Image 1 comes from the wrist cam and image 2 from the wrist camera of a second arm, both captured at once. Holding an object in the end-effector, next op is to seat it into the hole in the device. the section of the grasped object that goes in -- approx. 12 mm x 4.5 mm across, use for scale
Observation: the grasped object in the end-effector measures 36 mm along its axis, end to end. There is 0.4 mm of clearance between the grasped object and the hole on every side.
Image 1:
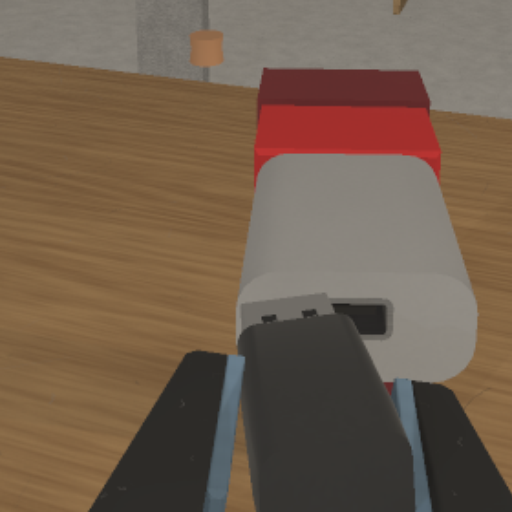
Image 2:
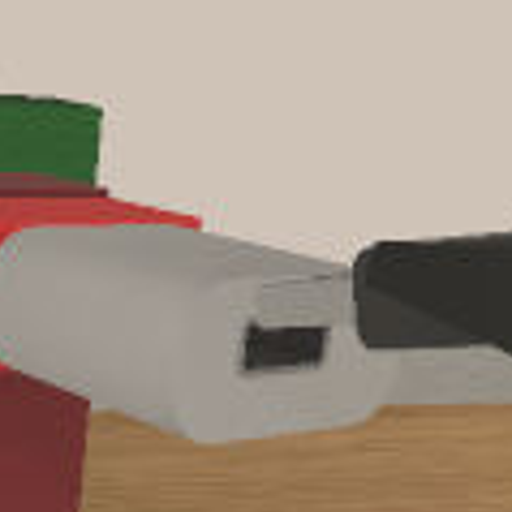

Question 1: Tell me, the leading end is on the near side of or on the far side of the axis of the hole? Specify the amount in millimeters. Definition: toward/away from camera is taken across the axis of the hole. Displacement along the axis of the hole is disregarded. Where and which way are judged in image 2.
10.1 mm to the near side
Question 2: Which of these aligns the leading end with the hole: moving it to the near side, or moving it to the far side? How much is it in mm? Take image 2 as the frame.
10.1 mm to the far side
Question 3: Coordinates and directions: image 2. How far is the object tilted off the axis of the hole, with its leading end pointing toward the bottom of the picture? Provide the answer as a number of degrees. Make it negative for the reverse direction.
16
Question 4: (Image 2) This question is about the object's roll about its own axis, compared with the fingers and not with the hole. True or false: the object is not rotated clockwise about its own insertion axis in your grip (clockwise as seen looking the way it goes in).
True
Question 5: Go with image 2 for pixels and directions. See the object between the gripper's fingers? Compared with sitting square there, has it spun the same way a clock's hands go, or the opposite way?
It has spun the opposite way to a clock's hands, by 12°.
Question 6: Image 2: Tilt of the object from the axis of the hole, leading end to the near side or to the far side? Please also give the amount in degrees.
7° to the near side
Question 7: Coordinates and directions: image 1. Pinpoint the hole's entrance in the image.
[344, 319]
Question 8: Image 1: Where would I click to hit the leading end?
[284, 313]
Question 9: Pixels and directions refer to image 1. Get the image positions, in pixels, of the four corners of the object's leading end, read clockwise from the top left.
[240, 302], [326, 291], [328, 324], [241, 336]
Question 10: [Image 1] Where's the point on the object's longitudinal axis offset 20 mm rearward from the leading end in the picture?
[308, 394]
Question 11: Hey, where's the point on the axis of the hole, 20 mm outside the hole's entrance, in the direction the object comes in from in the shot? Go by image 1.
[350, 430]
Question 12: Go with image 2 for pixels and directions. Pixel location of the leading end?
[289, 301]
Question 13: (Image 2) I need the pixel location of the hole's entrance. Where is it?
[285, 344]
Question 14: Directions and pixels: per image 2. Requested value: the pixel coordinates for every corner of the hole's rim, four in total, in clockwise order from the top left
[247, 324], [327, 318], [321, 362], [242, 370]
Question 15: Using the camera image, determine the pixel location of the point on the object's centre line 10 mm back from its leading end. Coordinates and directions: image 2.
[372, 295]
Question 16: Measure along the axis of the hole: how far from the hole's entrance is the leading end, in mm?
7.9 mm
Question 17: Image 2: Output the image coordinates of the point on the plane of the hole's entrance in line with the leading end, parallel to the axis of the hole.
[237, 287]
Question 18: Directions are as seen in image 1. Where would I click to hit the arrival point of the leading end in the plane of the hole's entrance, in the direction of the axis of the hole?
[286, 277]
